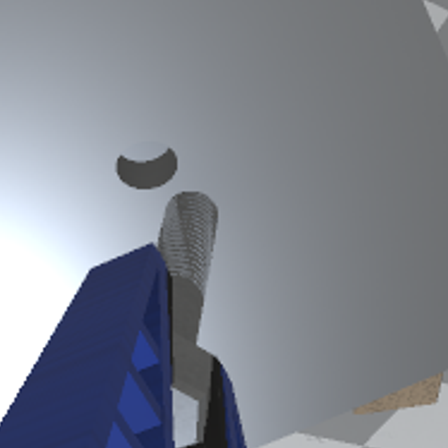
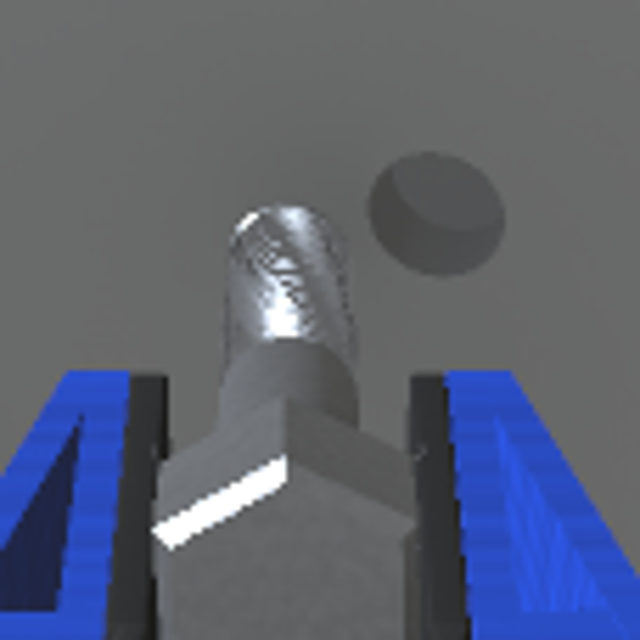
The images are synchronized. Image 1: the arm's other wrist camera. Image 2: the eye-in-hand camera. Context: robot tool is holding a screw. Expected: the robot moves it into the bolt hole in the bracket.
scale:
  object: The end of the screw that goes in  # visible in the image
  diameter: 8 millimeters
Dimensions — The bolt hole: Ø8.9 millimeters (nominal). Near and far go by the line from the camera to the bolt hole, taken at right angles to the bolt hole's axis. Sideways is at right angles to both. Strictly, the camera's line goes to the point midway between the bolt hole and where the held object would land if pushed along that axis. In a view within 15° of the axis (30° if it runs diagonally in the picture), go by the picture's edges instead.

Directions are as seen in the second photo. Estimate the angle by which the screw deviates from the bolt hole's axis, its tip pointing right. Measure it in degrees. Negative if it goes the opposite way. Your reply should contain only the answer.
-11
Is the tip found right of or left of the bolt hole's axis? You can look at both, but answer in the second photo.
Left
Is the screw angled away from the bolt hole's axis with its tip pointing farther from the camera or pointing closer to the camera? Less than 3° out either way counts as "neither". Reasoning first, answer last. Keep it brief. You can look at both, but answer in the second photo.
If it were straight, the screw would be seen about 33° from end-on
It's seen about 21° from end-on
Its tail end leans 33 - 21 = 12° closer to the camera, so its tip points farther from the camera
Answer: Farther
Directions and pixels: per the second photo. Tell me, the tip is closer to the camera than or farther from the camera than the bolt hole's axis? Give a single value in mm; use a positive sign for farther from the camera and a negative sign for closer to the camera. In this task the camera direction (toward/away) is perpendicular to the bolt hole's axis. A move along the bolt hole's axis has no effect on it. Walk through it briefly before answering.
The second photo: tip at (288, 259), bolt hole at (436, 215)
The first photo: tip at (192, 213), bolt hole at (147, 165)
Let g be the gap along the axis, d the offset away from the second photo's camera, and s the offset to the right in the second photo
s ≈ -7.2 mm
In the second photo it looks 6.4 mm out along the axis: 0.5 g + 0.86 d + 0.04 s = 6.4
In the first photo it looks 7.8 mm out along the axis: 0.63 g + 0.04 d - 0.77 s = 7.8
Solving: g = 3.2 mm, d = 5.9 mm
Answer: 5.9
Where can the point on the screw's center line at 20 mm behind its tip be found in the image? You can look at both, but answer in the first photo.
(175, 292)
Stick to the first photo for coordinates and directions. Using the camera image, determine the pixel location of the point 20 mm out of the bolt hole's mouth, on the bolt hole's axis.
(161, 262)
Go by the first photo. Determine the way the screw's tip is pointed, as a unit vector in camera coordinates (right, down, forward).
[0.13, -0.57, 0.81]
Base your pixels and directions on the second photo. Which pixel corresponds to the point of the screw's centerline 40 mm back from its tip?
(288, 560)
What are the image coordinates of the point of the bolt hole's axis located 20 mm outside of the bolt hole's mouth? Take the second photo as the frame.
(363, 377)
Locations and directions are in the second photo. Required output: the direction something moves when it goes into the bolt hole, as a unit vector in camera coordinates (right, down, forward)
[0.26, -0.50, 0.83]
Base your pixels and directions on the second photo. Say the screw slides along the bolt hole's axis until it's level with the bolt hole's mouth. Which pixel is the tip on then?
(301, 235)
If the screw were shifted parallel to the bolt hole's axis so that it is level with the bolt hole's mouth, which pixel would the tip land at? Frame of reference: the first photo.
(189, 198)
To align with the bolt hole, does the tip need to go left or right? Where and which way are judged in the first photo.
Left
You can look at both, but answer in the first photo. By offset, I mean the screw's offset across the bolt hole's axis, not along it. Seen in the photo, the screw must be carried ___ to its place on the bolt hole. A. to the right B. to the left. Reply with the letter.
B
